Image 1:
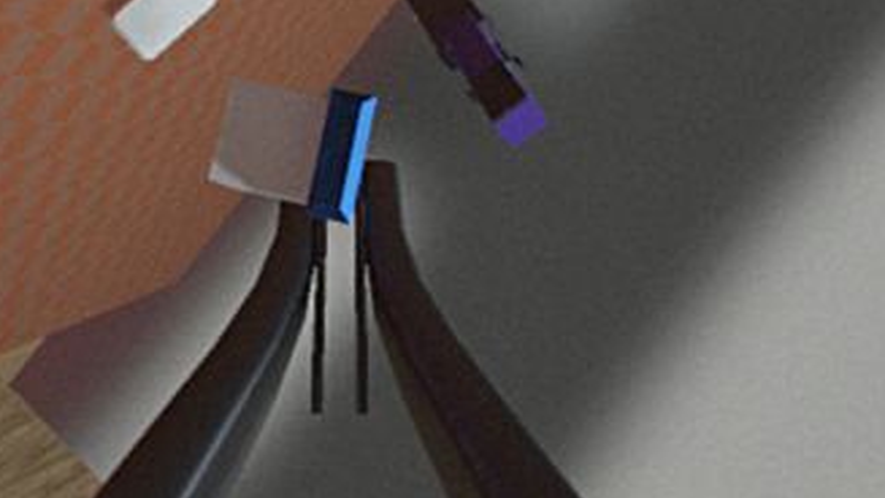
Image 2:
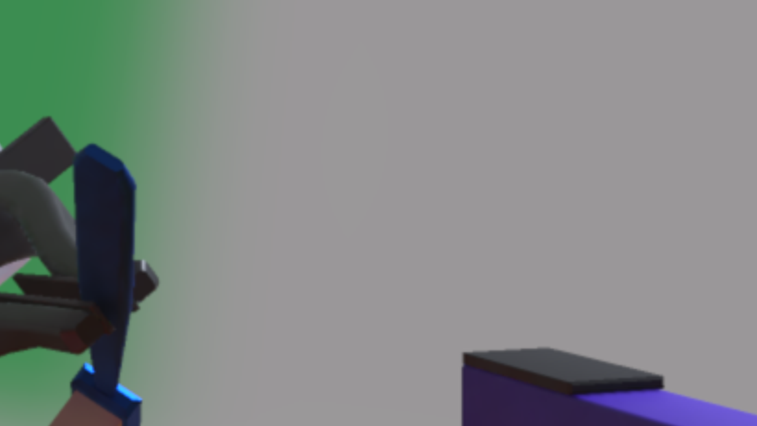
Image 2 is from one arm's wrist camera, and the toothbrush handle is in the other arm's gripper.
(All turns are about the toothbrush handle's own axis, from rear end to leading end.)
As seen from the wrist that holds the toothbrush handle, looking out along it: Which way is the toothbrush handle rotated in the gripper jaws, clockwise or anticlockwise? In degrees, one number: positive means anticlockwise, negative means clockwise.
-12
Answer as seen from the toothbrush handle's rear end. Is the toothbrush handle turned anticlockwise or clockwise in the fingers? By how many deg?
clockwise, 12°
